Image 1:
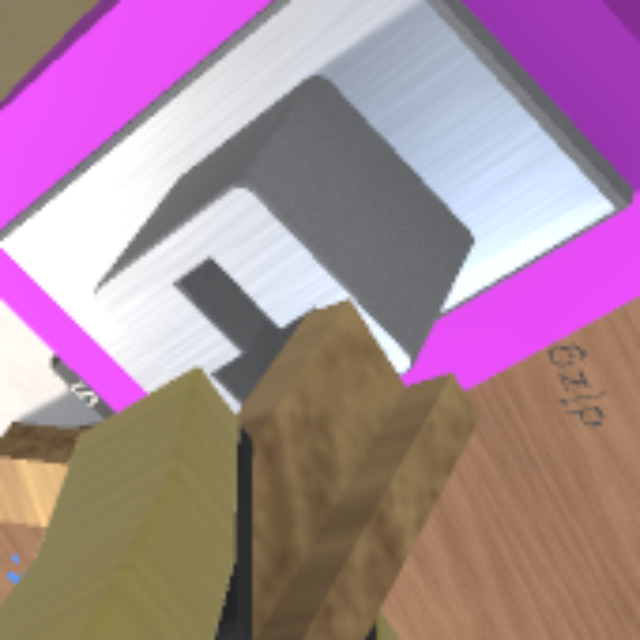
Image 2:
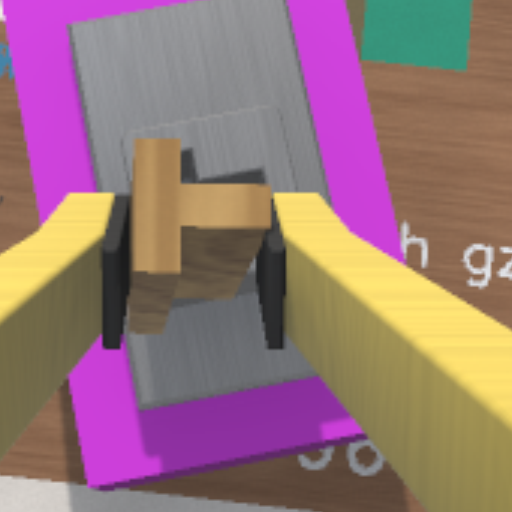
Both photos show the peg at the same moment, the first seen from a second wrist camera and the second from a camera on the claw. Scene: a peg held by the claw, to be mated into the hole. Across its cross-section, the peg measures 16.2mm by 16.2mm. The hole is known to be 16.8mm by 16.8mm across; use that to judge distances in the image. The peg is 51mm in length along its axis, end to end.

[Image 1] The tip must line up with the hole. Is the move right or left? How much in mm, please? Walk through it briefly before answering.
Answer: Tip at (371,371), hole at (248,328)
Gap along the axis ≈ 7.0 mm
Pushed straight in, it lands at (392,329)
Its miss has a component of 126.3 px right
Scale that way ≈ 9.72 px/mm
Offset = 126.3 / 9.72 = 13.0 mm
So: left, 13.0 mm

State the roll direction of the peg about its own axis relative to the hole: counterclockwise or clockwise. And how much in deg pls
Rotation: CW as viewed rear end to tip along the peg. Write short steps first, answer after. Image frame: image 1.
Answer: Across its tip, its midline runs from (328,305) to (412,436)
Matched to the hole, that would run from (317,311) to (424,431)
So it's rolled about 11° clockwise
So: clockwise, 11°

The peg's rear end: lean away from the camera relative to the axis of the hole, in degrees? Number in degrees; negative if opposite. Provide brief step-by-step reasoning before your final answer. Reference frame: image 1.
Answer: If it were straight, the peg would be seen about 43° from end-on
It's seen about 41° from end-on
Its rear end leans 43 - 41 = 2° closer to the camera, so its tip points farther from the camera
So: -2

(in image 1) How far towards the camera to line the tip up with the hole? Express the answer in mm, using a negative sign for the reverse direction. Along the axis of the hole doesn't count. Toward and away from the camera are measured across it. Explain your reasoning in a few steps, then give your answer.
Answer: Image 1: tip at (371,371), hole at (248,328)
Image 2: tip at (180,281), hole at (215,195)
Let g be the gap along the axis, d the offset away from image 1's camera, and s the offset to the right in image 1
s ≈ 13.0 mm
In image 1 it looks -2.8 mm out along the axis: 0.69 g + 0.73 d - 0.04 s = -2.8
In image 2 it looks -4.1 mm across the axis (right is positive): -0.62 d - 0.79 s = -4.1
Solving: g = 7.2 mm, d = -10.0 mm
So: -10.0

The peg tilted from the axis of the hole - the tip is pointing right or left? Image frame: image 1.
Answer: right

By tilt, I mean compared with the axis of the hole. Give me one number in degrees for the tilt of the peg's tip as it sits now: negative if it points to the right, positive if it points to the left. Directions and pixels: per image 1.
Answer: -3°
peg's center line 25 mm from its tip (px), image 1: (270,532)
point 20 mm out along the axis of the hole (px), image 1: (173,448)
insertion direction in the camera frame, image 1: [0.40, -0.55, 0.73]
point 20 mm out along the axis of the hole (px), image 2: (218,165)
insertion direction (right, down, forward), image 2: [-0.01, 0.20, 0.98]
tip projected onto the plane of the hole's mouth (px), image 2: (180,289)

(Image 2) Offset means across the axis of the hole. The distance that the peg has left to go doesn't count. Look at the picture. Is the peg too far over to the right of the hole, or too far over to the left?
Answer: left

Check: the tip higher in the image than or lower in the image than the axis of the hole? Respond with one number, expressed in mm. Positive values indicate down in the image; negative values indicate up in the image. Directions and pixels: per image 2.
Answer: 15.3

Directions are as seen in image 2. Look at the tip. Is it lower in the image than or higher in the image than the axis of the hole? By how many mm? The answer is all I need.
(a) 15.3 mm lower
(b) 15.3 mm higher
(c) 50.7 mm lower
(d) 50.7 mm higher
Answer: a
